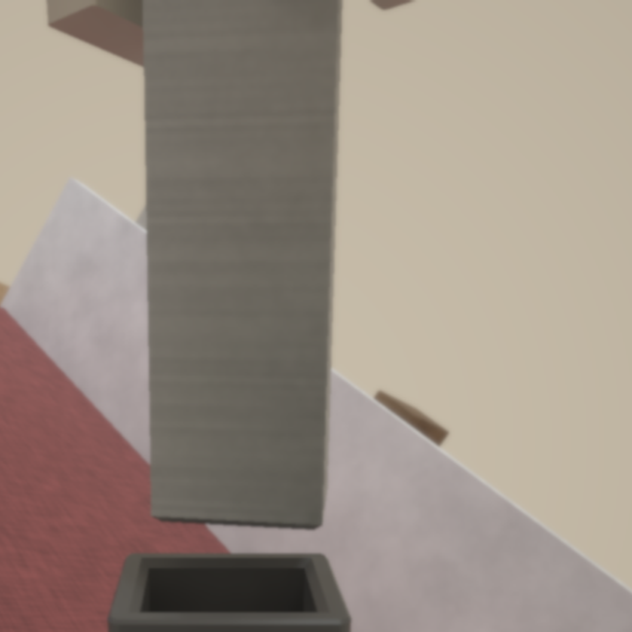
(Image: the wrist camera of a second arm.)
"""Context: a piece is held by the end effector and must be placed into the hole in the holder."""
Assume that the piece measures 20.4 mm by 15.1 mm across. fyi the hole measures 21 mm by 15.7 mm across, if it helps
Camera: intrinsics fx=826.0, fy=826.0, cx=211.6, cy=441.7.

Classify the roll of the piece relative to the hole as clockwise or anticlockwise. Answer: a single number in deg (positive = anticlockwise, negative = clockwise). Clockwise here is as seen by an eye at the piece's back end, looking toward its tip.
-10

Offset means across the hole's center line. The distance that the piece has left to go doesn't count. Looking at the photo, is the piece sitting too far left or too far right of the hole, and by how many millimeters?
Too far right, 2.0 mm

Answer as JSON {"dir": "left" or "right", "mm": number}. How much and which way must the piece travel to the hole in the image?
{"dir": "left", "mm": 2.0}

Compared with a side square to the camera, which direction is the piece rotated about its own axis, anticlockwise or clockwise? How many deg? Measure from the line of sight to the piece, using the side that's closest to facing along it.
clockwise, 8°

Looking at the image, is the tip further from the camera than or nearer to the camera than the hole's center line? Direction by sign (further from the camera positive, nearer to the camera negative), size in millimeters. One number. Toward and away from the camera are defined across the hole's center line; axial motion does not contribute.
3.2

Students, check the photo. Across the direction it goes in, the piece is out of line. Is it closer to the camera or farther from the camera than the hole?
Farther

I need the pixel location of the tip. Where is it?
(243, 510)

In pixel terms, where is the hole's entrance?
(227, 582)

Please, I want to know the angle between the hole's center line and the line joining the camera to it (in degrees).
68°

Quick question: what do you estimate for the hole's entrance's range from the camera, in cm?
10.5 cm

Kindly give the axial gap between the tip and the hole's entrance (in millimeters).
8.6 mm

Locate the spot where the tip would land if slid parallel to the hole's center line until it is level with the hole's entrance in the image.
(243, 573)
